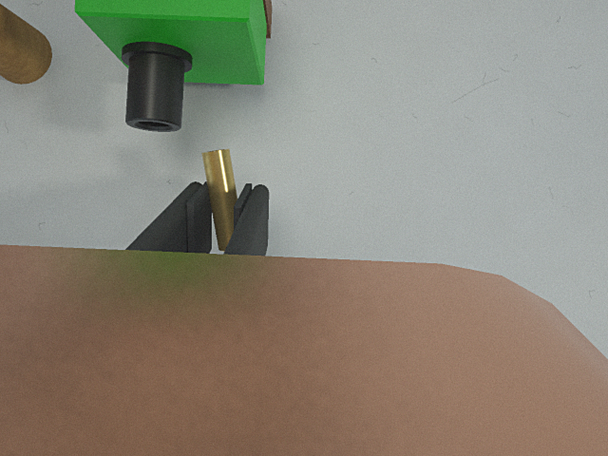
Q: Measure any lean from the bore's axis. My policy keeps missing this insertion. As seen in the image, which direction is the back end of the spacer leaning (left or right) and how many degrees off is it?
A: Right, 13.3 degrees

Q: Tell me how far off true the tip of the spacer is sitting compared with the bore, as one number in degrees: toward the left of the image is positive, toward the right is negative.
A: 13.3°

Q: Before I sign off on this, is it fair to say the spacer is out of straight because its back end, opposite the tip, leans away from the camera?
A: Yes

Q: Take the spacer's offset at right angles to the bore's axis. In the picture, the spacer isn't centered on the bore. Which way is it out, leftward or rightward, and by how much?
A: Rightward, 17.2 mm

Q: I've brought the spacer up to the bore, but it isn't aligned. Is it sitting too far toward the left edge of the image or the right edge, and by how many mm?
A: The right edge, 17.2 mm
